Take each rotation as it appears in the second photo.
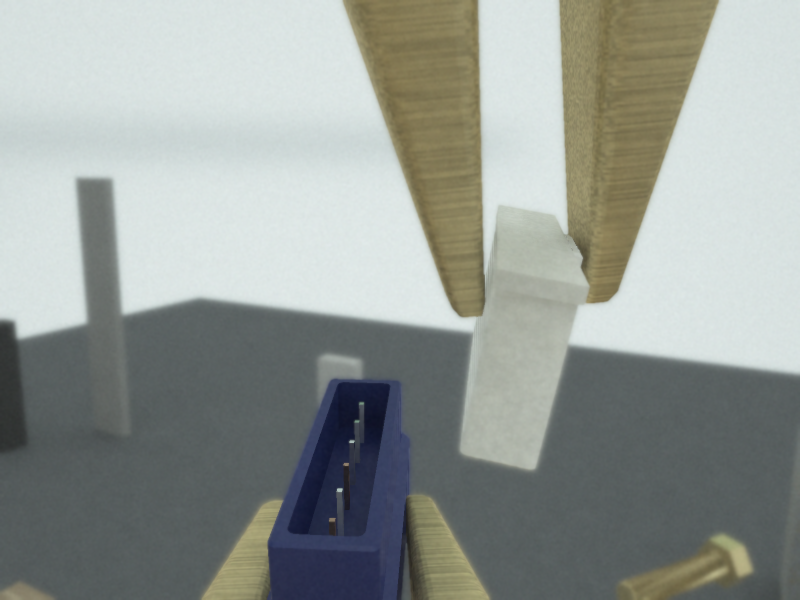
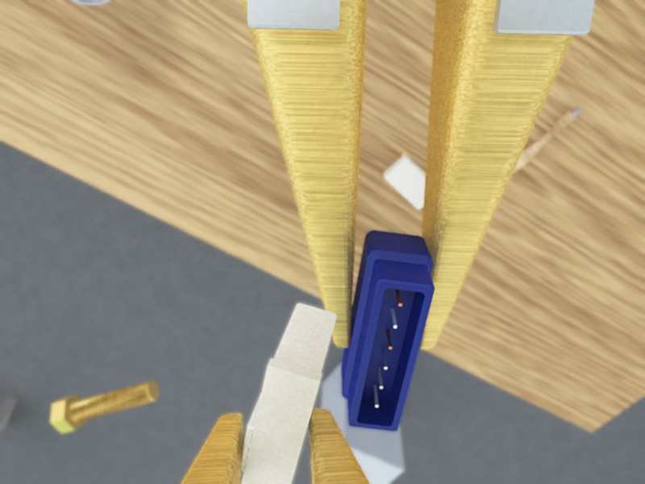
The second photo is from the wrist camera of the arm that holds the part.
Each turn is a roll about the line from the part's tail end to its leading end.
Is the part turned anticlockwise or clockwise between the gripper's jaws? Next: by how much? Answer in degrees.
clockwise, 13°
